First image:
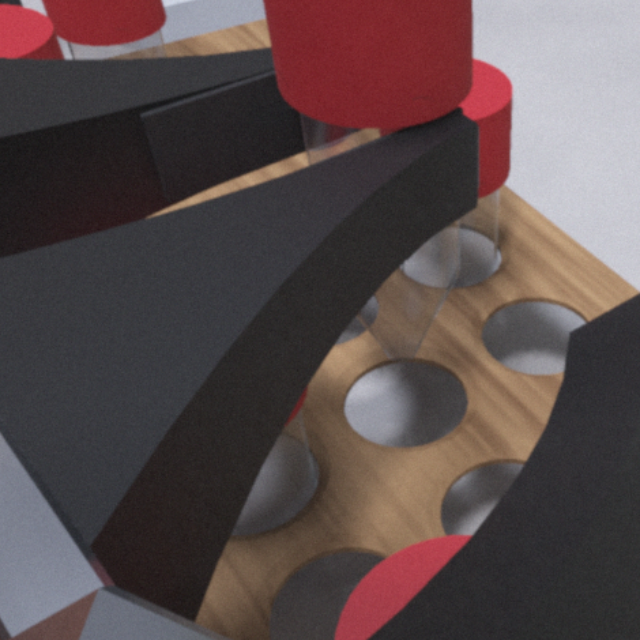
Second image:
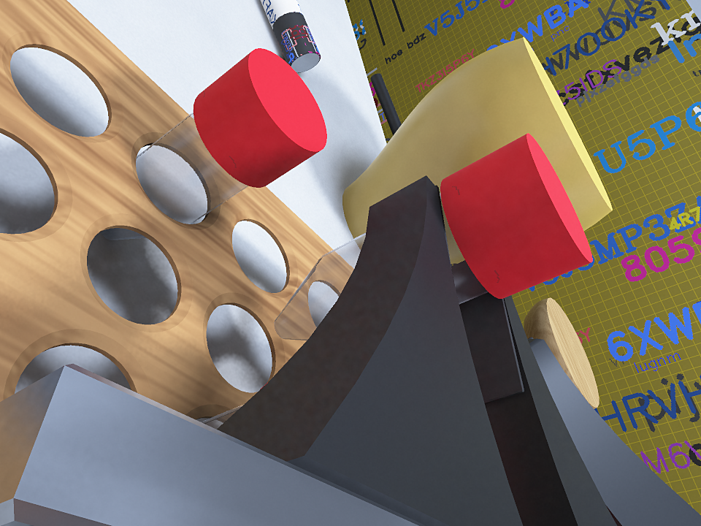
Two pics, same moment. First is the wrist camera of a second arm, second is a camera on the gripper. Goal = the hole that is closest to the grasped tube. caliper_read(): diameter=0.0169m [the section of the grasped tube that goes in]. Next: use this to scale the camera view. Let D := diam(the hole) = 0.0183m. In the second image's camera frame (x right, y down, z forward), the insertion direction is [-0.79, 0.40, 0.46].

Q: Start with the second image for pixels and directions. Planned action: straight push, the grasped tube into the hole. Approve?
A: Yes. It's lined up and straight, so slide it straight in.
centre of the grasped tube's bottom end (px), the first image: (401, 350)
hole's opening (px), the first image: (406, 395)
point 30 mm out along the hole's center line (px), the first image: (391, 227)
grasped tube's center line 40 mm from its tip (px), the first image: (376, 77)
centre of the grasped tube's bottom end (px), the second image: (282, 328)
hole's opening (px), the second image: (247, 344)
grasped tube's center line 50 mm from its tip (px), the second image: (537, 207)
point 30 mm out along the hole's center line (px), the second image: (373, 284)
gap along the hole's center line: 9.2 mm
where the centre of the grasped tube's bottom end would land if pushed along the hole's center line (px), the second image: (246, 345)
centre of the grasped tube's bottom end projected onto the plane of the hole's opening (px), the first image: (405, 396)
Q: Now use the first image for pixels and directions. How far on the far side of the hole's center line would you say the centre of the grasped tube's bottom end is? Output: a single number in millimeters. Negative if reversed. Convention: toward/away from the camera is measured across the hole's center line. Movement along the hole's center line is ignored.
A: -0.1
